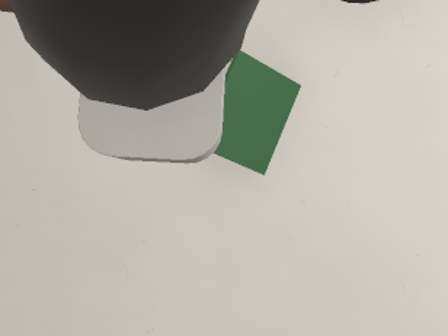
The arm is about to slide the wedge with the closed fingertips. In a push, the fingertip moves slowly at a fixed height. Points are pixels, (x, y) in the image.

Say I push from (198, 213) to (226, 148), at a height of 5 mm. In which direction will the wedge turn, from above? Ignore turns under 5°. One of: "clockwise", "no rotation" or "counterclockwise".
no rotation

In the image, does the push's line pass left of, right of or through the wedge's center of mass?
Through it
